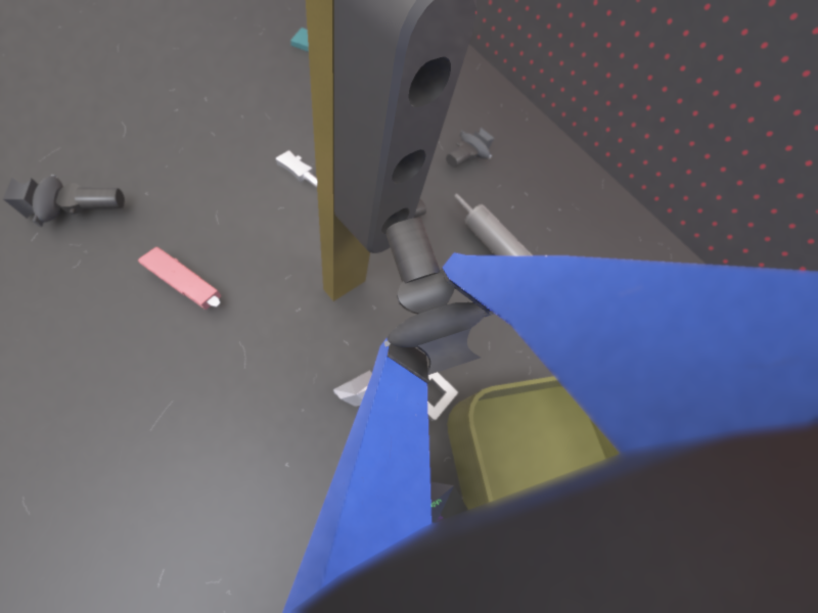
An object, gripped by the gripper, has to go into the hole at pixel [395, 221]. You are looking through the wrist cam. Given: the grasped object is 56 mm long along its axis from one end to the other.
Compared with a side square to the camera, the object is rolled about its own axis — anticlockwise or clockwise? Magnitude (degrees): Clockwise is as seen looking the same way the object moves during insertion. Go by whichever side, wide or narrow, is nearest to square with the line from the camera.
clockwise, 6.1 deg
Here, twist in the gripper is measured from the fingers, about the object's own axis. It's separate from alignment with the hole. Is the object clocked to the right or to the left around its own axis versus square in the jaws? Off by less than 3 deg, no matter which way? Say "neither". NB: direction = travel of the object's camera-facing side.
right
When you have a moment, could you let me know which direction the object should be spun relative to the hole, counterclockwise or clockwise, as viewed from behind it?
Clockwise
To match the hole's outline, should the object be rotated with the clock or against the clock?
with
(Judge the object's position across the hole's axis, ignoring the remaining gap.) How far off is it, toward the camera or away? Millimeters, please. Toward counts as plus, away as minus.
+18.7 mm
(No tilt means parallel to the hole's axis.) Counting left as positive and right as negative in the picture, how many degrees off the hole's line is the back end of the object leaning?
23.4°
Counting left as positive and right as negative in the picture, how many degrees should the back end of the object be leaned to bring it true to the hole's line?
-23.4°
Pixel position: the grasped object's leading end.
(404, 226)
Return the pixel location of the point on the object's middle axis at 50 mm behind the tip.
(446, 351)
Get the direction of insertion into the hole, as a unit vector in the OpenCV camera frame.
[-0.66, -0.72, 0.21]
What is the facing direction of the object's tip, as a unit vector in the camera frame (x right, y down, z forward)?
[-0.31, -0.94, 0.18]
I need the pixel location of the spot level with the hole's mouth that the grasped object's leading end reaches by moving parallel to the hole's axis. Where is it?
(383, 205)
